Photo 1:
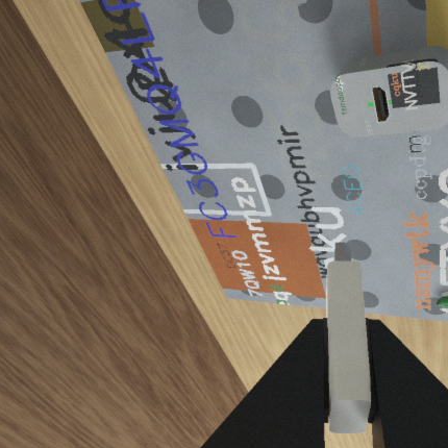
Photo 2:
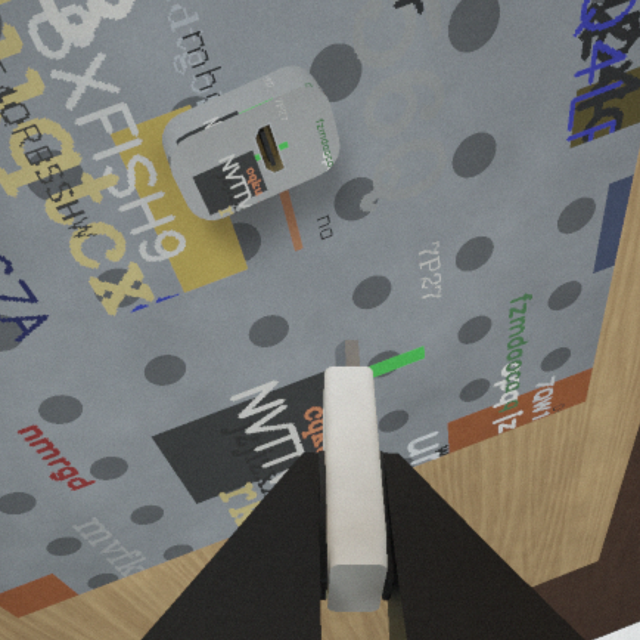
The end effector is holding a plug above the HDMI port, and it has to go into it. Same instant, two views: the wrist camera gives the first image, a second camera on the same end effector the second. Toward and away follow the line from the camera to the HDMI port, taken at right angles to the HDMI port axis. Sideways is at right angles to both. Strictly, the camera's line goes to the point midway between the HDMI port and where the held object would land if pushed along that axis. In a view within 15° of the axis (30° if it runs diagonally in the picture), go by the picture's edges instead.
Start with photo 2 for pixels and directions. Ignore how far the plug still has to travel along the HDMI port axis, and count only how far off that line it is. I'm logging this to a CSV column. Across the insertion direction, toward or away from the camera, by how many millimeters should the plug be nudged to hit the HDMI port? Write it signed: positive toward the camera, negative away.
-3

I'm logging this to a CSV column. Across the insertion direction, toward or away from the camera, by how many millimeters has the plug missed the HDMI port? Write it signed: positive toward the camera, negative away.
3

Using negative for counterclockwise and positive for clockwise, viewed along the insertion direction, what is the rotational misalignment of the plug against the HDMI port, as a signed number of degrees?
+16°

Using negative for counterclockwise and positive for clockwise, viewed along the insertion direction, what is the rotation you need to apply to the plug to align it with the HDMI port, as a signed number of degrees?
-16°

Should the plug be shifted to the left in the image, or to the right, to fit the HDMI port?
It should be shifted to the right.

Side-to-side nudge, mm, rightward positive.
7 mm

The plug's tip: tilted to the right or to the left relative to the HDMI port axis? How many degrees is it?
16° right

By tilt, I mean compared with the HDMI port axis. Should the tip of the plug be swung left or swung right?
It should be swung left.

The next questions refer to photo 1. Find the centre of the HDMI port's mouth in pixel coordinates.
[381, 104]

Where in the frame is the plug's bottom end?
[341, 258]

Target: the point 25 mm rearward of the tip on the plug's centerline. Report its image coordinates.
[344, 327]

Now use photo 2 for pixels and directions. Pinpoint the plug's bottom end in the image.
[345, 363]

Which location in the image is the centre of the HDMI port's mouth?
[268, 150]

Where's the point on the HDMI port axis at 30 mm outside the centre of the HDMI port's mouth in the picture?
[298, 205]

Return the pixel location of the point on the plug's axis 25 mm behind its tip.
[349, 460]

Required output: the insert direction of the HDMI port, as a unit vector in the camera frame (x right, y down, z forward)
[-0.29, -0.74, 0.61]

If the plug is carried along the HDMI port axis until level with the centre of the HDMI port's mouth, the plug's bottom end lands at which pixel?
[243, 152]

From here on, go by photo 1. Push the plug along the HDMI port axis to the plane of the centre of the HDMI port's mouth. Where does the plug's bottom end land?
[399, 108]
